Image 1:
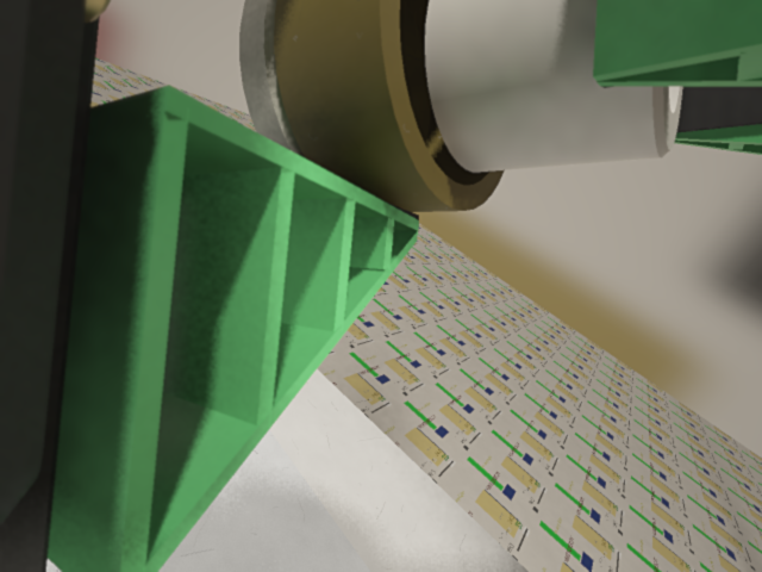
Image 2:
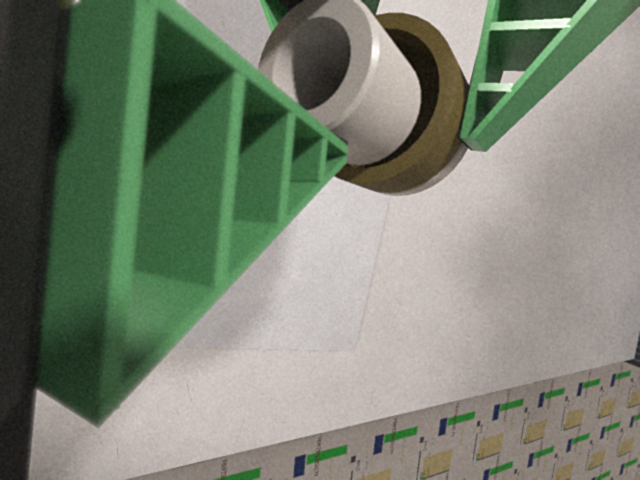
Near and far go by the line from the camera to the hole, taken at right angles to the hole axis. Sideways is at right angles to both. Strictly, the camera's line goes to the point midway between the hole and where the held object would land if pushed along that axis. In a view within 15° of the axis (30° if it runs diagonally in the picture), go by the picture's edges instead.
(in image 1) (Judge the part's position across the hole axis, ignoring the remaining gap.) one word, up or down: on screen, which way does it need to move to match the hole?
up
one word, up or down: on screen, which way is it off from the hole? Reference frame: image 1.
down
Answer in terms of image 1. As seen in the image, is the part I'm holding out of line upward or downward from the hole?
downward
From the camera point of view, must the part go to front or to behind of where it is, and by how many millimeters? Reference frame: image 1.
To front, 2 mm
